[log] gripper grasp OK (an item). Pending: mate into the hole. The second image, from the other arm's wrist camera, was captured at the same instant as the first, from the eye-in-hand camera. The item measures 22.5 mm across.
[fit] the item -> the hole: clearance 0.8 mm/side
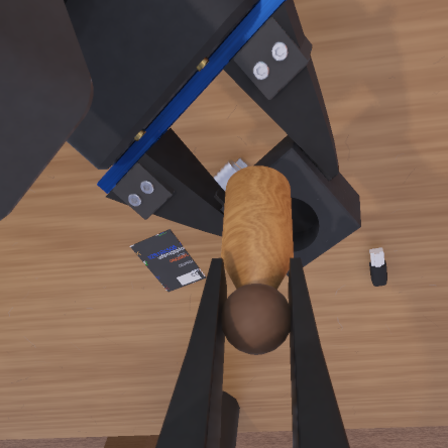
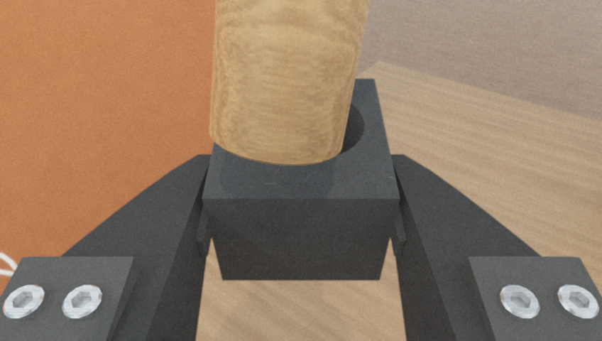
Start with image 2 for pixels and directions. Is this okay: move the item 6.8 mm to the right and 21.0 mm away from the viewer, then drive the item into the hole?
No. Swing the item's back end 8 degrees to the left and 20 degrees toward the viewer, pivoting on its leading end. Then make that move, and slide it straight in.
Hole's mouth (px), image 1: (288, 225)
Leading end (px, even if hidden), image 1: (258, 190)
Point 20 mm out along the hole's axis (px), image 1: (282, 250)
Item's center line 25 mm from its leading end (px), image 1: (257, 245)
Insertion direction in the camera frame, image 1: [0.14, -0.56, 0.82]
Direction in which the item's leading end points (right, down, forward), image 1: [-0.01, -0.82, 0.58]
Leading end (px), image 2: (276, 138)
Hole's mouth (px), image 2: (311, 122)
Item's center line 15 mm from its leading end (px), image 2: (287, 49)
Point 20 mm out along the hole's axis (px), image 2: (313, 42)
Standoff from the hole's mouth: 13.6 mm
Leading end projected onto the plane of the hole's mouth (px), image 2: (279, 191)
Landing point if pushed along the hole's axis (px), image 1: (264, 176)
